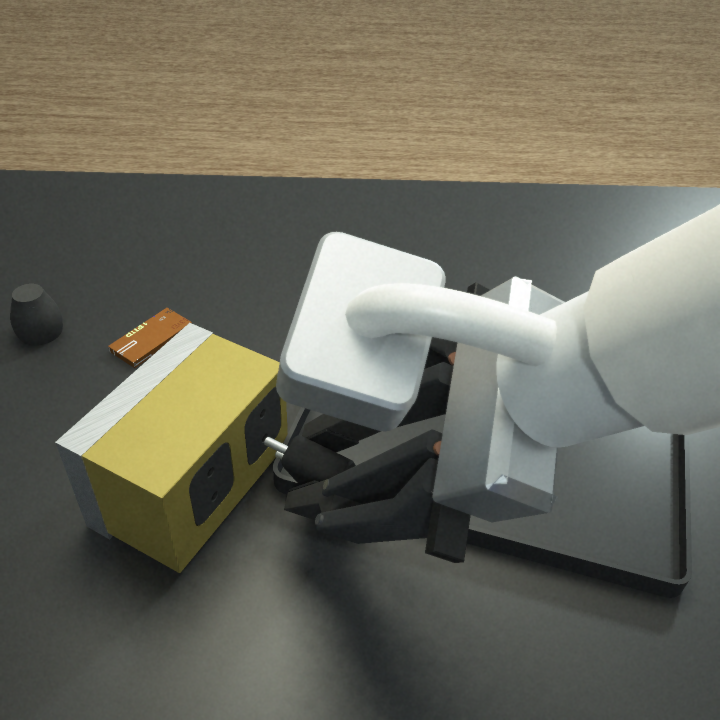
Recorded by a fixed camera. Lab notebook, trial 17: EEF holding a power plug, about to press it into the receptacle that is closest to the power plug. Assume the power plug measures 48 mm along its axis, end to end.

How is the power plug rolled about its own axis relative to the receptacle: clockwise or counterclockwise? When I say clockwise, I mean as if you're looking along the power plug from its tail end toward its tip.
counterclockwise
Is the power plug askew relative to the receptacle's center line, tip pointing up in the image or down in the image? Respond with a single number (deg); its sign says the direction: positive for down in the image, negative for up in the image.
-1
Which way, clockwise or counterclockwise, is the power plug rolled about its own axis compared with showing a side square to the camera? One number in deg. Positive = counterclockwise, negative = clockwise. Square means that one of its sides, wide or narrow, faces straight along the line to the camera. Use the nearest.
-10
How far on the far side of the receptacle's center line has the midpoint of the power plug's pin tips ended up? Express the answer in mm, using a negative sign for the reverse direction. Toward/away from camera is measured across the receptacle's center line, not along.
-4
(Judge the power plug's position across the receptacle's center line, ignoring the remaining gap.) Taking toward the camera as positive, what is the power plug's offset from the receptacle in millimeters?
4 mm
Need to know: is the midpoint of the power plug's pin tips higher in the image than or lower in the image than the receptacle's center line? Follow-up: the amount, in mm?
lower, 8 mm
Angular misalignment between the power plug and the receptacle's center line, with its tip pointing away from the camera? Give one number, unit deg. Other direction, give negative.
2
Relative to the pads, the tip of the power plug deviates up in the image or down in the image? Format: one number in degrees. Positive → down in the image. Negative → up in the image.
-18
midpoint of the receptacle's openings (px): (263, 426)
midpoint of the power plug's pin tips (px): (271, 446)
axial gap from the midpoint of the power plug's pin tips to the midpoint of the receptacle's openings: 11 mm
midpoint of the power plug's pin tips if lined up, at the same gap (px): (281, 434)
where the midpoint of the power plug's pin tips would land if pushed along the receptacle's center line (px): (254, 438)
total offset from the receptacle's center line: 9 mm
